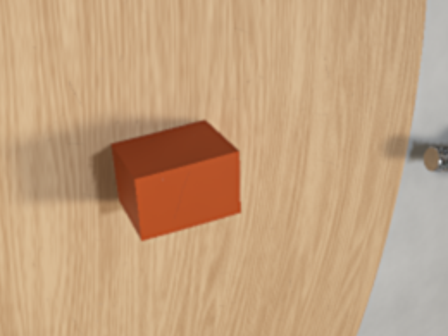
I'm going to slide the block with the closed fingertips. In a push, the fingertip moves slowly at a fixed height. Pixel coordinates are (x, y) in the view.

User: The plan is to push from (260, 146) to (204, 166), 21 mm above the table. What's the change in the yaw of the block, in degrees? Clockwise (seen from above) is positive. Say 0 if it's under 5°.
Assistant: 0
